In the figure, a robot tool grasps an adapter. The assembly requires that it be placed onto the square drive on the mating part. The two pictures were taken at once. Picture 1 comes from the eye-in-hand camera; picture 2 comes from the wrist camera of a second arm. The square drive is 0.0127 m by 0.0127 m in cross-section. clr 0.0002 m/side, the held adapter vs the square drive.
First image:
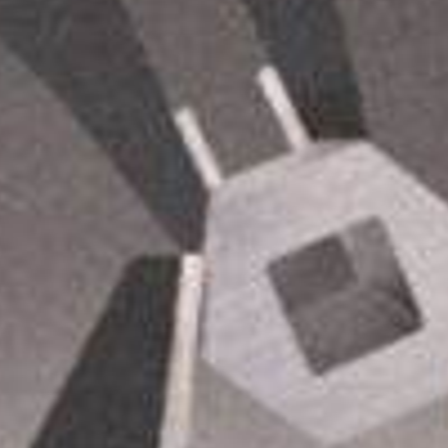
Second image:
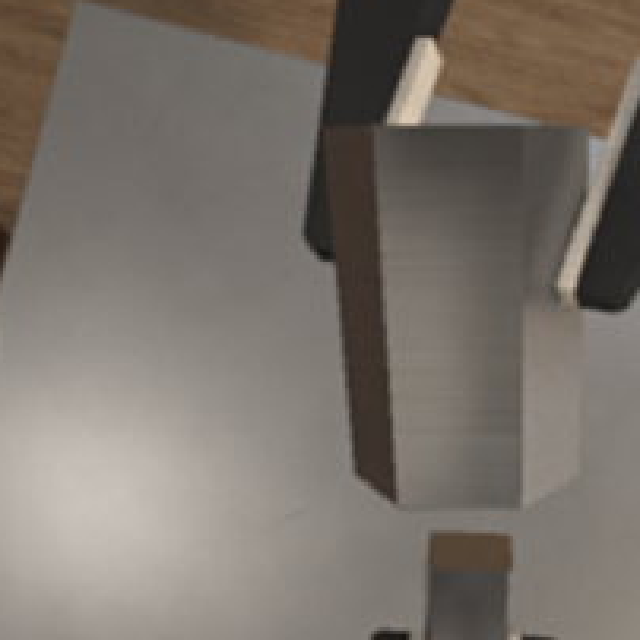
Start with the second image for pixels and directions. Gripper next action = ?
Tilt the adapter's back end 4.0 degrees right and 3.8 degrees toward the camera, pivoting on its leading end. Twist it 2.5 degrees counterclockwise, as seen from its back end. Shift the adapter 1.1 mm right and 0.9 mm away from the camera. Then guide it straight on.
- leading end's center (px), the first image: (306, 257)
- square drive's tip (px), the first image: (301, 261)
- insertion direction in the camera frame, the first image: [-0.07, -0.11, 0.99]
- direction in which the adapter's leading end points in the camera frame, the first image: [-0.16, -0.14, 0.98]
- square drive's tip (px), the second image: (470, 550)
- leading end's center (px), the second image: (465, 476)
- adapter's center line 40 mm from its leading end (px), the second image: (456, 153)
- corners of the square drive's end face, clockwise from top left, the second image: (429, 530), (511, 534), (513, 572), (425, 568)
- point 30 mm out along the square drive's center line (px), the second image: (480, 345)
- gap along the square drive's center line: 12.0 mm
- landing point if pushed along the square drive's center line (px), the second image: (462, 552)
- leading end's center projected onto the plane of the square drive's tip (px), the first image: (306, 252)
